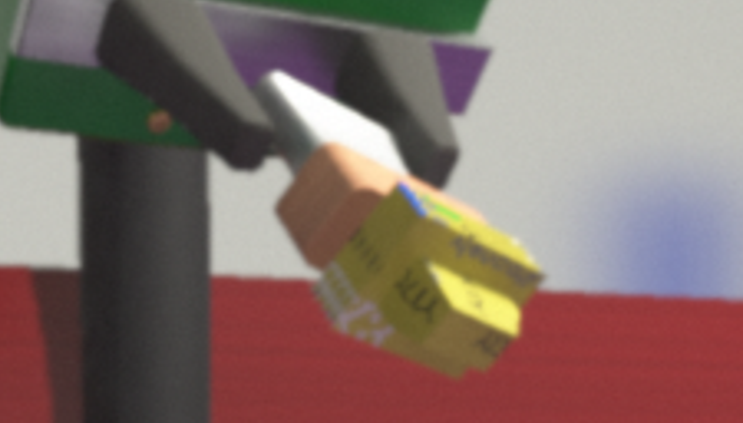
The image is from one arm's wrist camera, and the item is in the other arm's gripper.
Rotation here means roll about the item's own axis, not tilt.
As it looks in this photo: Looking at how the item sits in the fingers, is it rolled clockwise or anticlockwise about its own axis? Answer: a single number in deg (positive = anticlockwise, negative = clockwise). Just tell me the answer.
-19
